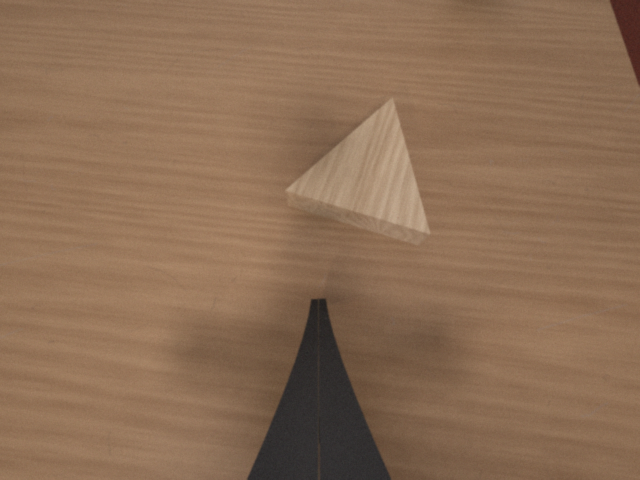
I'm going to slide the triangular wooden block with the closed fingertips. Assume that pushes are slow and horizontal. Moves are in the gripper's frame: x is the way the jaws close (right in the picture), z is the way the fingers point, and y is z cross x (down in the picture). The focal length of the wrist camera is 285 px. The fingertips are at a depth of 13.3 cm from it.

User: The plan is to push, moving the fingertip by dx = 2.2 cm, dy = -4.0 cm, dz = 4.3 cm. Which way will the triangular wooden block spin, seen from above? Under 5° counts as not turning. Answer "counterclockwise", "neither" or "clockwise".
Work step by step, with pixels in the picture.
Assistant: The push goes from [318, 306] to [359, 194].
In the picture, it goes mostly up.
The center of mass is at [366, 178].
The push's line passes through the center of mass.
Pushing up, through the center of mass, slides it with almost no turn.
Answer: neither

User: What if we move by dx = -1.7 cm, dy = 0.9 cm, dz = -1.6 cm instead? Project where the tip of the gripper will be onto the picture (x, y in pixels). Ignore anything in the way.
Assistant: [280, 347]

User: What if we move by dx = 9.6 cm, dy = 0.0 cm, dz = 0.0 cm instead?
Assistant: [522, 306]
